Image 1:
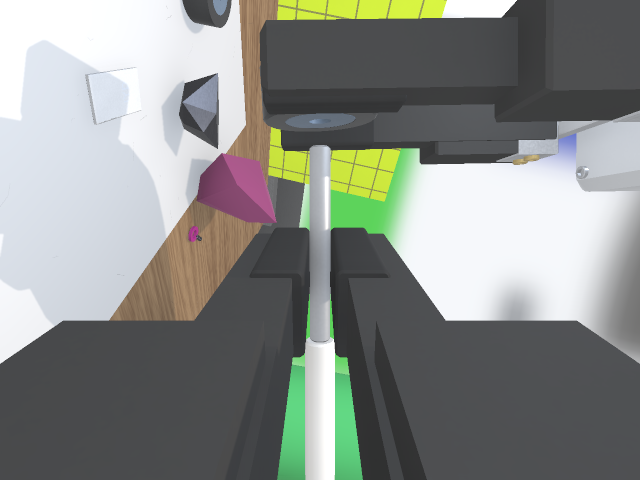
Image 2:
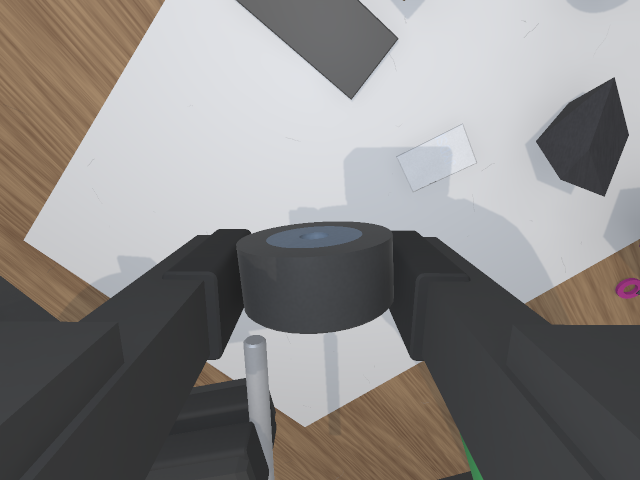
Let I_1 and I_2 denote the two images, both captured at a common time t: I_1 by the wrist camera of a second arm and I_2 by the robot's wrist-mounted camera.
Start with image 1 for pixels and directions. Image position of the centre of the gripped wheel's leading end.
[320, 121]

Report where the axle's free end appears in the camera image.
[320, 146]

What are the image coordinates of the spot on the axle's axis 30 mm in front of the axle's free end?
[320, 39]

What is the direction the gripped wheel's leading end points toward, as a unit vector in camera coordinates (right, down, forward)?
[0.05, 0.99, 0.12]

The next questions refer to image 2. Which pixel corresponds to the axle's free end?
[254, 339]

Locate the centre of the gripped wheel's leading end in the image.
[319, 299]

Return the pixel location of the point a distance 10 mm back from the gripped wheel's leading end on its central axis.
[316, 262]

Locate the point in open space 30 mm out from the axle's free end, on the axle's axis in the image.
[247, 232]

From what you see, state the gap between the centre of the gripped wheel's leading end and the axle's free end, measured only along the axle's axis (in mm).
11.9 mm

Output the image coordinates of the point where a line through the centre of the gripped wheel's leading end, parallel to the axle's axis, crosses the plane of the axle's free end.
[319, 339]

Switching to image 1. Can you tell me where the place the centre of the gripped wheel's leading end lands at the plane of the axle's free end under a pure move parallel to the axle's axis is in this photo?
[320, 157]

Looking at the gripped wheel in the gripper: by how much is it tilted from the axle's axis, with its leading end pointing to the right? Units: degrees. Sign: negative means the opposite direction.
+3

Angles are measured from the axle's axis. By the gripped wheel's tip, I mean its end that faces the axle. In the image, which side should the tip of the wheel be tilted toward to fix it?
Left

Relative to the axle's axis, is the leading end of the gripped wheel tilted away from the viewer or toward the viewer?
away

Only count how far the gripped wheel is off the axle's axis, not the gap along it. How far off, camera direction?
17.5 mm too far from the camera.

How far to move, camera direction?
17.5 mm toward the camera.

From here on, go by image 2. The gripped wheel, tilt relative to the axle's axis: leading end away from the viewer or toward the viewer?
toward
